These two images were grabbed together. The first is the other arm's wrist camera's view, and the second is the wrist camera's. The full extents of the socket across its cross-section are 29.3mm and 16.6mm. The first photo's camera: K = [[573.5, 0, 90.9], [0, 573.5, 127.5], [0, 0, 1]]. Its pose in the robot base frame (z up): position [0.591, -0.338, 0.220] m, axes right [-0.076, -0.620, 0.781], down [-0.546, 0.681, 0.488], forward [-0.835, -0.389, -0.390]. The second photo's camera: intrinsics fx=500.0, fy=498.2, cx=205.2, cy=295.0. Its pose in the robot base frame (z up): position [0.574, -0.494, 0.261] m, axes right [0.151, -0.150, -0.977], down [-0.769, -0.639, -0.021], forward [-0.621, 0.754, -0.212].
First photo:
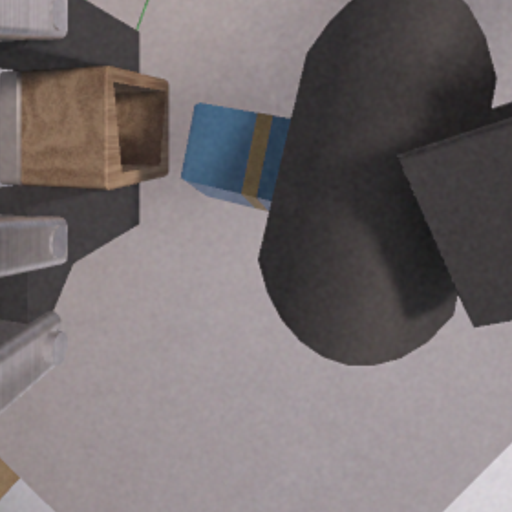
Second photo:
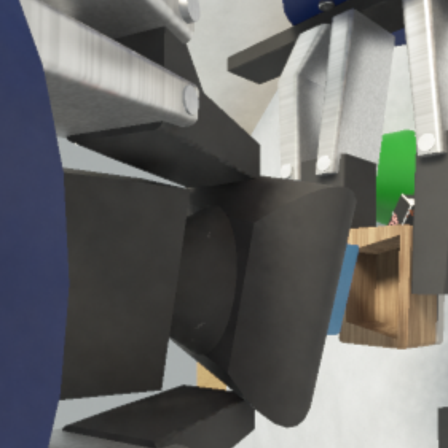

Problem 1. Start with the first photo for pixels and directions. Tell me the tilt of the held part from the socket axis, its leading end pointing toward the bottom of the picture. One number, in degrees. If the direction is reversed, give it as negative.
-11
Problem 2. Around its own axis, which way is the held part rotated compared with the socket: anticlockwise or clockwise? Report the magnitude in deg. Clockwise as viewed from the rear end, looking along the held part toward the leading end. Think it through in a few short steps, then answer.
Across its leading end, its midline runs from (192, 186) to (208, 122)
Matched to the socket, that would run from (194, 186) to (206, 121)
So it's rolled about 15° clockwise
Answer: Clockwise, 15°
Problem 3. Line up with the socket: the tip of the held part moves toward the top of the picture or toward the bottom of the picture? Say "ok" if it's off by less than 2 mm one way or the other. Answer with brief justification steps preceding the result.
Leading end at (200, 153), socket at (142, 127)
Gap along the axis ≈ 12.0 mm
Pushed straight in, it lands at (141, 152)
Its miss has a component of 24.8 px toward the bottom of the picture
Scale that way ≈ 4.95 px/mm
Offset = 24.8 / 4.95 = 5.0 mm
Answer: Up
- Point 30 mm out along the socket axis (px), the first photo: (299, 127)
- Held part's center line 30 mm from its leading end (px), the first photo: (370, 190)
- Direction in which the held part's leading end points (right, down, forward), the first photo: [-0.88, -0.19, 0.43]
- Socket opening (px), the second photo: (371, 286)
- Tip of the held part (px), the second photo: (332, 284)
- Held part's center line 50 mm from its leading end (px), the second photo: (174, 280)
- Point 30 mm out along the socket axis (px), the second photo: (308, 285)
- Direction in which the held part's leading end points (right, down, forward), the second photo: [0.86, 0.01, 0.51]
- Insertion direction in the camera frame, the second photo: [0.75, 0.00, 0.66]
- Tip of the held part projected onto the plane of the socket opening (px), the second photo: (356, 285)
